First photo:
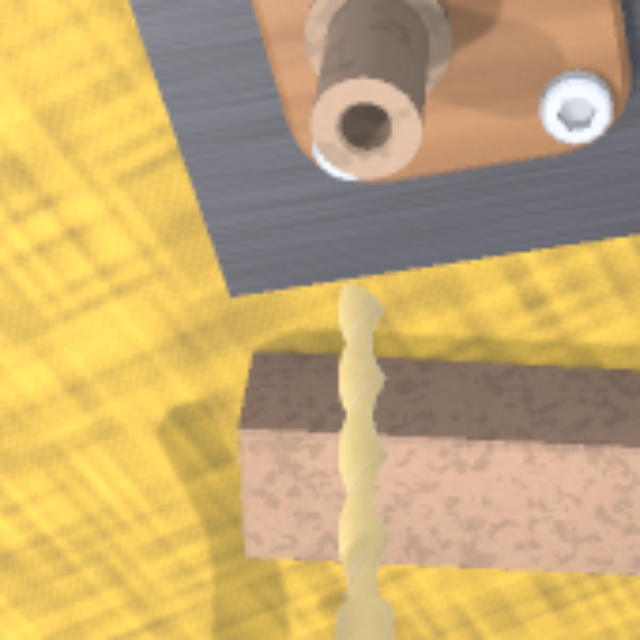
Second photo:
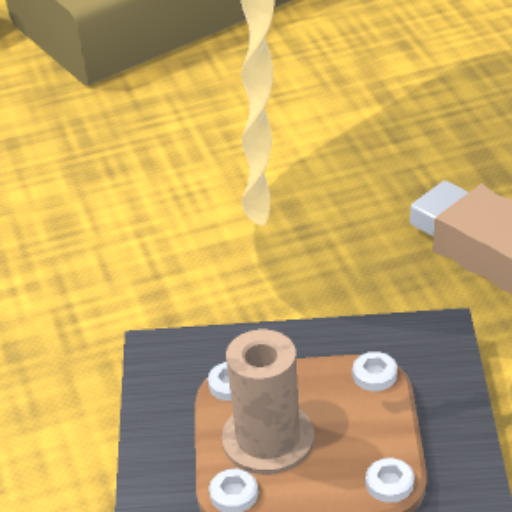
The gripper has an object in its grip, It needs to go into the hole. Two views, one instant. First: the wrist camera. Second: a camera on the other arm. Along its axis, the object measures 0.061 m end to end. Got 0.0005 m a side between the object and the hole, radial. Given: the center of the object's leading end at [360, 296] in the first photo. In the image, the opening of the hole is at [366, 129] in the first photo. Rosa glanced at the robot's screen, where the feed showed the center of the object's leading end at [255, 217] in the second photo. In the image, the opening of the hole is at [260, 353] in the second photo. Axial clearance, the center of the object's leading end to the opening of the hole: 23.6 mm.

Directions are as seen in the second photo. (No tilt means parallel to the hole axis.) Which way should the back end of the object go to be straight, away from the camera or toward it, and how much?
Away from the camera, 1.7 degrees.

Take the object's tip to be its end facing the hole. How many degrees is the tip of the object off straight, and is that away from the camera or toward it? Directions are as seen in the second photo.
1.7°, away from the camera

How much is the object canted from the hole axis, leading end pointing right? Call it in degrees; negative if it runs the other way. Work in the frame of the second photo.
-4.1

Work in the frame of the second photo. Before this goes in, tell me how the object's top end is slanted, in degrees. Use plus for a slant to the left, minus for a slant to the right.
-4.1°

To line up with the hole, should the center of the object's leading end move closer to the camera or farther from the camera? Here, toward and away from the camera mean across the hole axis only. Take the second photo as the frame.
Farther

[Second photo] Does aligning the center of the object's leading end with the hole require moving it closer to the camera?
No
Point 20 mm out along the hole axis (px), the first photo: [348, 257]
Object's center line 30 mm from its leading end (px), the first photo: [364, 567]
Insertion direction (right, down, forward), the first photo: [0.00, -0.66, 0.75]
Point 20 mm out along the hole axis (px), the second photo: [250, 235]
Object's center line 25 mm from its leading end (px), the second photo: [257, 24]
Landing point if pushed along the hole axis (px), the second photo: [267, 360]
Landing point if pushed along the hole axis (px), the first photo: [380, 141]
